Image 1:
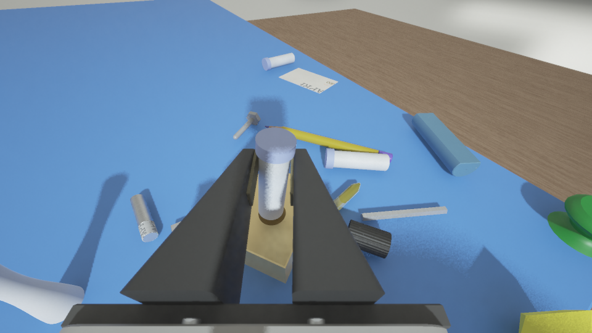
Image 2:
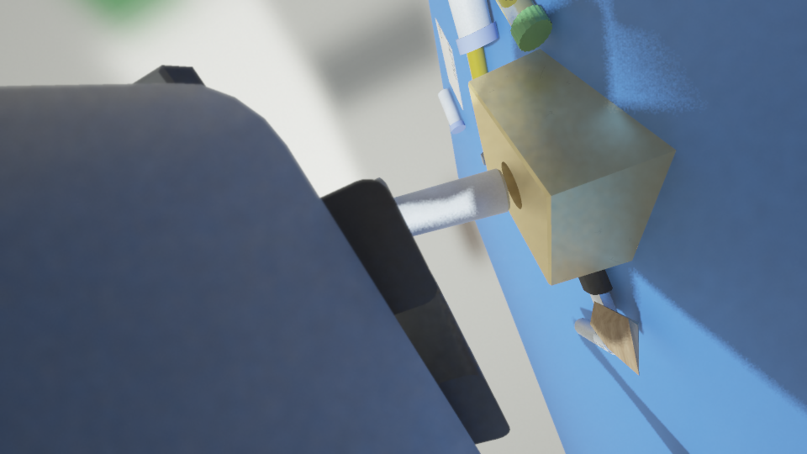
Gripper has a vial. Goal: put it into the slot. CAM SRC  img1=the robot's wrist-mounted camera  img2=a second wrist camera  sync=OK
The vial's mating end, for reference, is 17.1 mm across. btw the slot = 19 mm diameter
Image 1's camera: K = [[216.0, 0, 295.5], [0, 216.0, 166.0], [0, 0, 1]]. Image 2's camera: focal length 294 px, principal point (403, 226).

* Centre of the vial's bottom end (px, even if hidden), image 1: (270, 210)
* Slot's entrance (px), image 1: (272, 213)
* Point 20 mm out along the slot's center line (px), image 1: (270, 195)
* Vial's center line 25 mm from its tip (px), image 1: (272, 186)
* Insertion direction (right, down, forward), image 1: [-0.02, 0.70, 0.72]
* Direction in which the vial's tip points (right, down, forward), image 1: [-0.12, 0.72, 0.69]
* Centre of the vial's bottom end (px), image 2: (503, 189)
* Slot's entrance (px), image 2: (511, 185)
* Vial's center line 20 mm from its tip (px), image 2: (452, 203)
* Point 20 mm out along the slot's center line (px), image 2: (460, 205)
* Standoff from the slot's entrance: 2.9 mm
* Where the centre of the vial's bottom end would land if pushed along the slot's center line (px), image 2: (511, 186)
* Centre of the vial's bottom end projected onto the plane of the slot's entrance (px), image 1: (271, 212)

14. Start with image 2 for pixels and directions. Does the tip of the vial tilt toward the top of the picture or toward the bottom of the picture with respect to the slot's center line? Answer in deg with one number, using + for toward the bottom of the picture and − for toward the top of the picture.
+6

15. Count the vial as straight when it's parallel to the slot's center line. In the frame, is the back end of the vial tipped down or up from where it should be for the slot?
up

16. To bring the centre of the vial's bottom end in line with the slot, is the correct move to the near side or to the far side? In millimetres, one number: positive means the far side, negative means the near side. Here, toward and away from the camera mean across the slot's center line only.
-0.8

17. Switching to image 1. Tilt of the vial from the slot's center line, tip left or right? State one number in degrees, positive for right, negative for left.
-6

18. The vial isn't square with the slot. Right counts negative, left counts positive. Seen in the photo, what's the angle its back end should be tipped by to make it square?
6°
